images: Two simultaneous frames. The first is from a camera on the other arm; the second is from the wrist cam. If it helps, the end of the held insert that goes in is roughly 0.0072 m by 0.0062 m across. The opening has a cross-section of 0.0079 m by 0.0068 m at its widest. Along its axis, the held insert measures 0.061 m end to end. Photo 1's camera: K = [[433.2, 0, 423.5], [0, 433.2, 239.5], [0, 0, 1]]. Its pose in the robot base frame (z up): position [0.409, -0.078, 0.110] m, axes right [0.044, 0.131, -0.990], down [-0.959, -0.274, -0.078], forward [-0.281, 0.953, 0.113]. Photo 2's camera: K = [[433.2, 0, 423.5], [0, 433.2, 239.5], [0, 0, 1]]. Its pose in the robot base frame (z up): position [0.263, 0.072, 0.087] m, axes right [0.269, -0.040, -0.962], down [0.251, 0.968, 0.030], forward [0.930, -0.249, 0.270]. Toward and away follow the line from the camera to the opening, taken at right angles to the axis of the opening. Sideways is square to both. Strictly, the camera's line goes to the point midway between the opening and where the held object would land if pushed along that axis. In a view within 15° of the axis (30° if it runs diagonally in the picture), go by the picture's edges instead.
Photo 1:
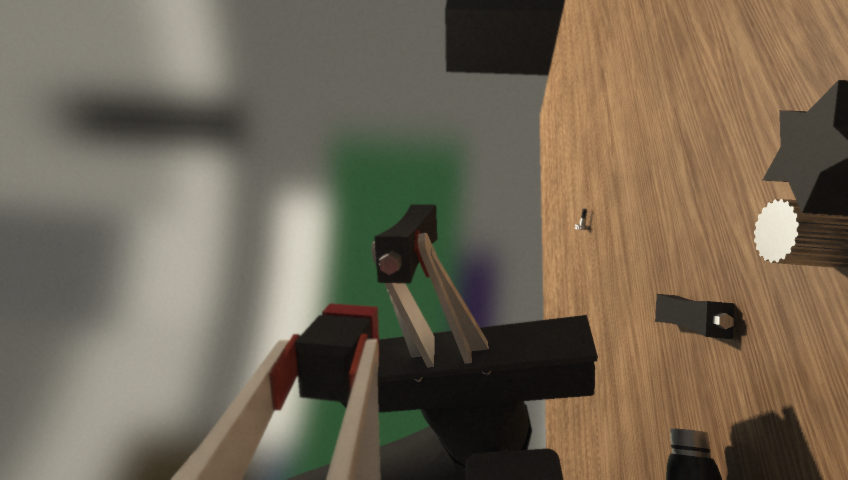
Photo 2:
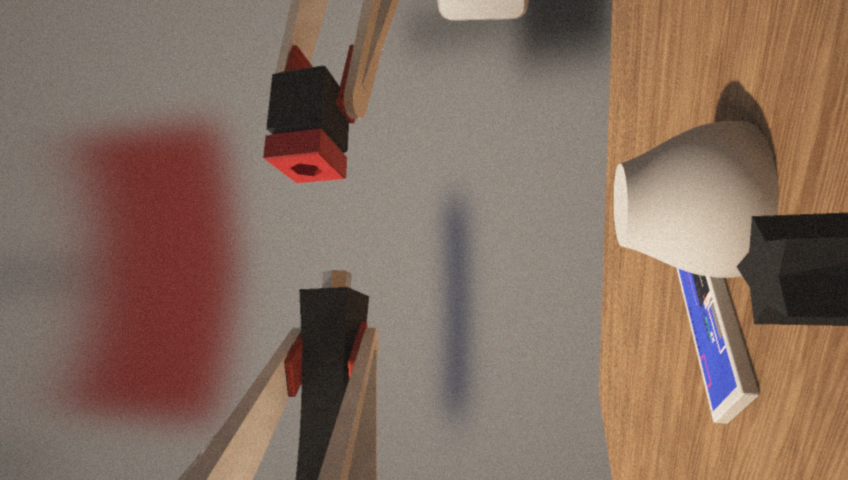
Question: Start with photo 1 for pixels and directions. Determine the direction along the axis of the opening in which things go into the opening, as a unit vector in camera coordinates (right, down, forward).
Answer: [-0.17, 0.27, -0.95]
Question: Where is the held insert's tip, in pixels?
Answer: (388, 265)
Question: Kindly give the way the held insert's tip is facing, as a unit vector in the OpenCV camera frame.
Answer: [-0.19, 0.27, -0.94]
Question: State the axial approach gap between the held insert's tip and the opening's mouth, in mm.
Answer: 23.3
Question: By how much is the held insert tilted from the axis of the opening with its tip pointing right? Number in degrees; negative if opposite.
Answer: -1.2
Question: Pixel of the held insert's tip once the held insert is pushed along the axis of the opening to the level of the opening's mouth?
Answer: (368, 292)
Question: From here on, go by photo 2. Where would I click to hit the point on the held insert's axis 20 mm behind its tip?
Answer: (334, 354)
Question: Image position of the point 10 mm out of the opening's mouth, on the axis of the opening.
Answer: (303, 209)
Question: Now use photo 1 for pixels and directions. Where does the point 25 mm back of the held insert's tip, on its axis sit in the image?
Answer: (406, 243)
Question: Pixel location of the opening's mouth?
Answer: (355, 328)
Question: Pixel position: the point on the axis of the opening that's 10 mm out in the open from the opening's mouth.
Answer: (365, 313)
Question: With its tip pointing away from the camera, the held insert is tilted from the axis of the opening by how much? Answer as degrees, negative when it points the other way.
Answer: 1.0
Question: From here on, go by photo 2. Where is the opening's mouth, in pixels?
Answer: (306, 170)
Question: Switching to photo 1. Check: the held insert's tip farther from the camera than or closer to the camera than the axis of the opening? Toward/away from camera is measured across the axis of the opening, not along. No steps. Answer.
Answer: closer
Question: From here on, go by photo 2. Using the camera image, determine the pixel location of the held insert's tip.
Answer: (337, 272)
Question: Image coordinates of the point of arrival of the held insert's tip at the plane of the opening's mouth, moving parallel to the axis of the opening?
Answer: (342, 186)
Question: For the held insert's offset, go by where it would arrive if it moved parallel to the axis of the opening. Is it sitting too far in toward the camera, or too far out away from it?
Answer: Too far out away from it
